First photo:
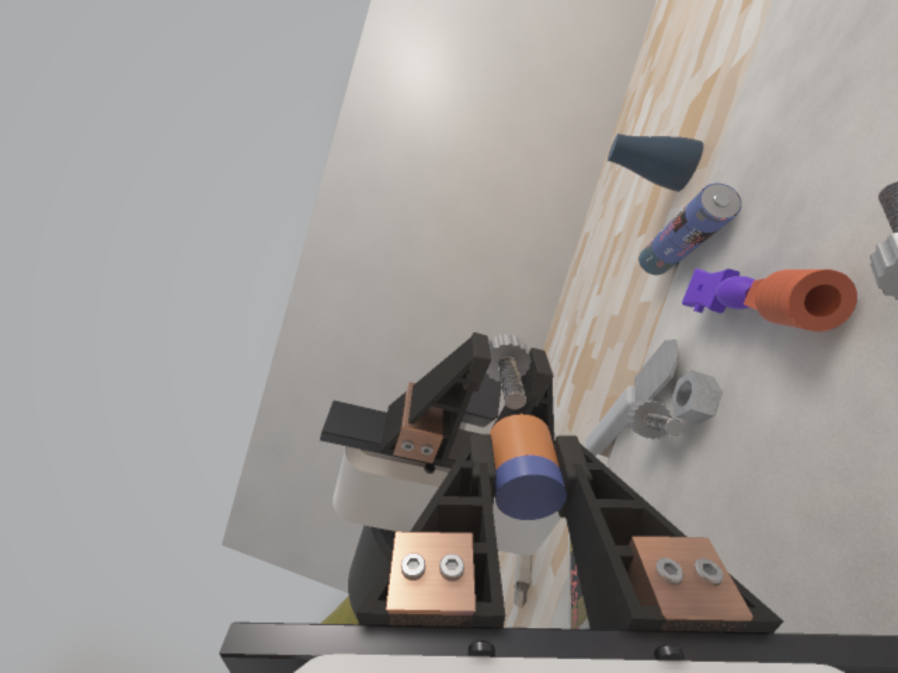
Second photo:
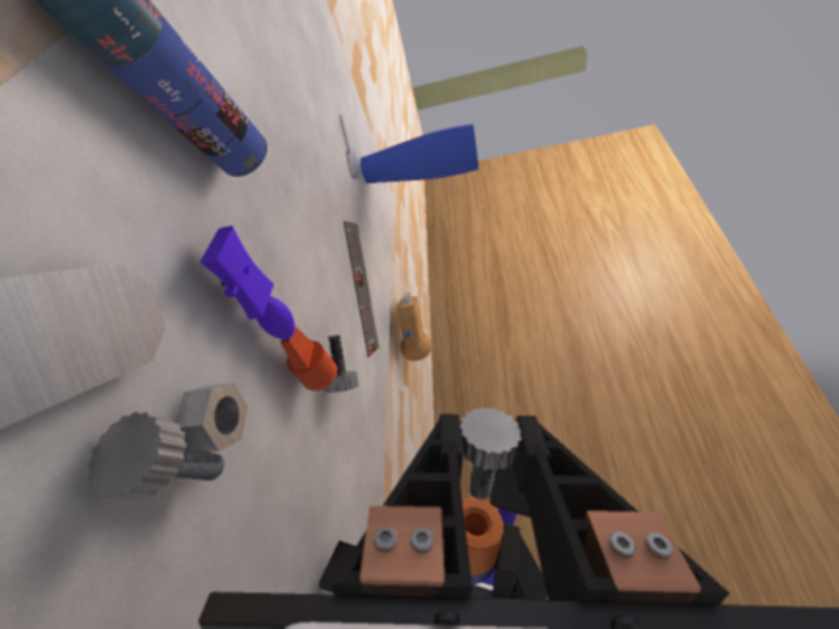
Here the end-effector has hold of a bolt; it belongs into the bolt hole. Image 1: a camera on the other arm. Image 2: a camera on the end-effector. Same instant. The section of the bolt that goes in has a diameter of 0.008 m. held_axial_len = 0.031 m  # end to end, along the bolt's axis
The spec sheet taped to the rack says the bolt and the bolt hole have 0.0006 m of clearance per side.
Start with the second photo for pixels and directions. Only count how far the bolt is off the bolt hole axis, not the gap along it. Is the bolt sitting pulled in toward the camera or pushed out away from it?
Pushed out away from the camera, 3 mm.
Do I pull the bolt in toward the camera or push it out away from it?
Pull it in toward the camera, 3 mm.
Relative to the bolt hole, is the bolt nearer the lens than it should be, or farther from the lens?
Farther
